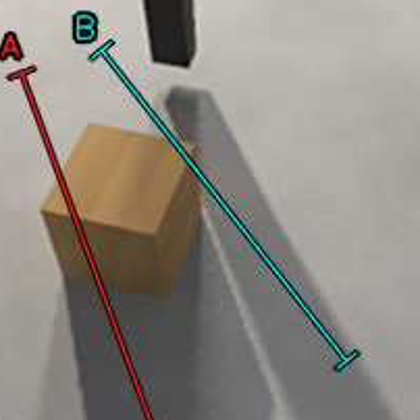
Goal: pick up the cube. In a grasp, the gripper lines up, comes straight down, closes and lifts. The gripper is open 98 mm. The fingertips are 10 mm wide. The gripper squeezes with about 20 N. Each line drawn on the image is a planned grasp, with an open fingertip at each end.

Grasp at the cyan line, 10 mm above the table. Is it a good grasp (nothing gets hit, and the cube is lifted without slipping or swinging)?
No.
